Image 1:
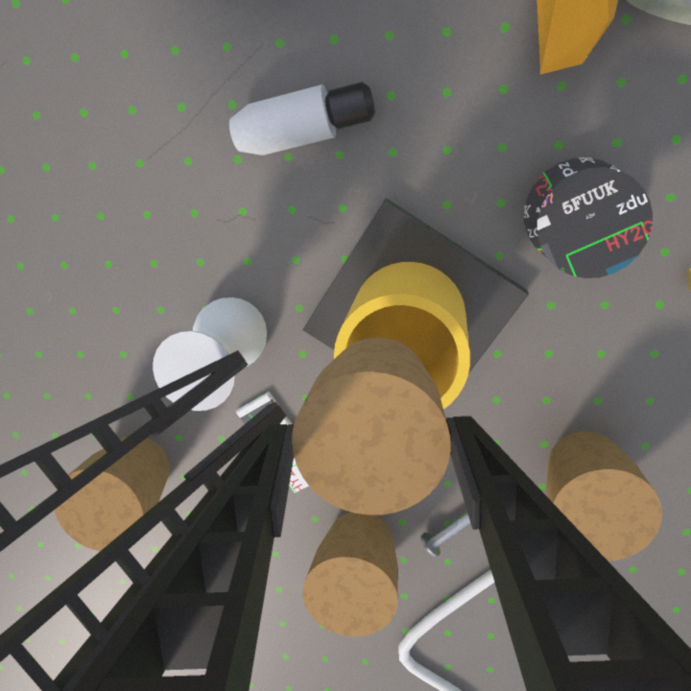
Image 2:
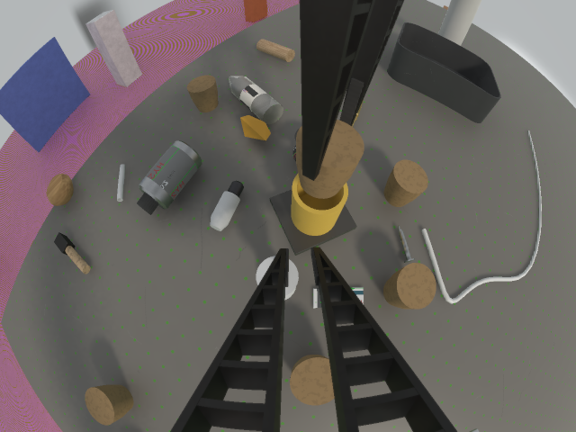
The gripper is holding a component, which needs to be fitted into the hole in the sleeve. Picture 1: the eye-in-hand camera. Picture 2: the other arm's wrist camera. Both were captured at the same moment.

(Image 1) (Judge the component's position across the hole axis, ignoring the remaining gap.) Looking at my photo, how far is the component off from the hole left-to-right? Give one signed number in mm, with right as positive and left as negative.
-4.8 mm
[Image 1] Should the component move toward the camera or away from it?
toward
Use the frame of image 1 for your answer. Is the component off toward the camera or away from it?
away
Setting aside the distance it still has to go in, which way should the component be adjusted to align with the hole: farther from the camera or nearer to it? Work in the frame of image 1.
Nearer
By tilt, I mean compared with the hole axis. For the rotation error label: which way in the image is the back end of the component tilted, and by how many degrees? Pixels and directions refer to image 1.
Right, 3°
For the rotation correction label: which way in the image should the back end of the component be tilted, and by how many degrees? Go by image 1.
Left, 3°
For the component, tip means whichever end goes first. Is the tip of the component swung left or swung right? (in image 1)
It's swung left.
